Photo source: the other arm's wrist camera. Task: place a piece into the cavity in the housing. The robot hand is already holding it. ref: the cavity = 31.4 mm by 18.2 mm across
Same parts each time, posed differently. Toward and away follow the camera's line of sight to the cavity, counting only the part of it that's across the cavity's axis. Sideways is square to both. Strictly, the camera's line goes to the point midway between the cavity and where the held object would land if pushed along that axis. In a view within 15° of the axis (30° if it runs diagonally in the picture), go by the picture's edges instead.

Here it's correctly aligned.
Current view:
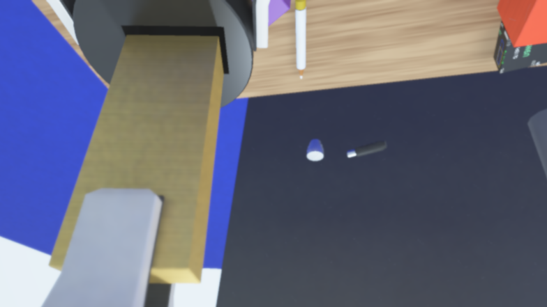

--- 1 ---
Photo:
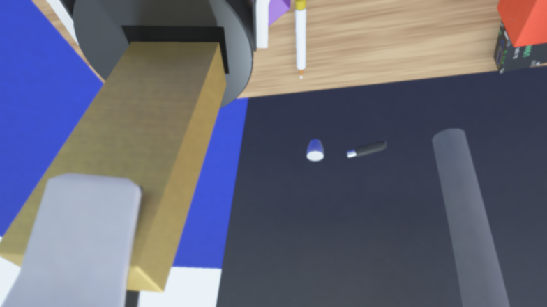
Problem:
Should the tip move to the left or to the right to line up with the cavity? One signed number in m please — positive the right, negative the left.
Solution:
-0.0013

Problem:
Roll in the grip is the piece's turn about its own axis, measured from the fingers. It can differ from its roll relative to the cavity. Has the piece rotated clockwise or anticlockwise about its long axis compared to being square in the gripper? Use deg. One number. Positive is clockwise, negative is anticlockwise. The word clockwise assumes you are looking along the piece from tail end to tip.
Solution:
-19.0

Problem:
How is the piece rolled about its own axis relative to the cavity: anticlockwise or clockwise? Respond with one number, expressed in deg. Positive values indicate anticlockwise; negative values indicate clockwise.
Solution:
+4.1

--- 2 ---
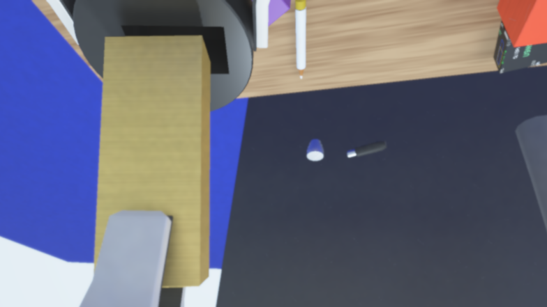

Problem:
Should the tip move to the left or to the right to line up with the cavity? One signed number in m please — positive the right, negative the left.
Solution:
+0.0052

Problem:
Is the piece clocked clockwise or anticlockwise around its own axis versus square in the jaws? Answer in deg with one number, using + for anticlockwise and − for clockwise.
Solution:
+0.4

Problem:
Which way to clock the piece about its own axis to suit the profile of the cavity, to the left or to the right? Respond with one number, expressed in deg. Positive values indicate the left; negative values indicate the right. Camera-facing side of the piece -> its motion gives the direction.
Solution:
0.0

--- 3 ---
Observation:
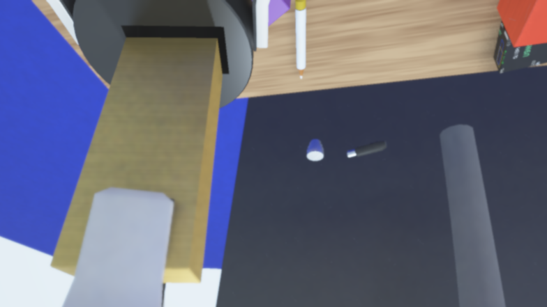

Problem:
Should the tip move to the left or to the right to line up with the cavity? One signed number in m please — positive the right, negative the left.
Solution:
+0.0001

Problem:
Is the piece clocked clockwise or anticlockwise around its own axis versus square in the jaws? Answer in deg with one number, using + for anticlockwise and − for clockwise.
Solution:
+14.8

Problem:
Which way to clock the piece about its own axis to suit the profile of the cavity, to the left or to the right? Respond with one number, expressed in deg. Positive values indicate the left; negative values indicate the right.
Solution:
0.0
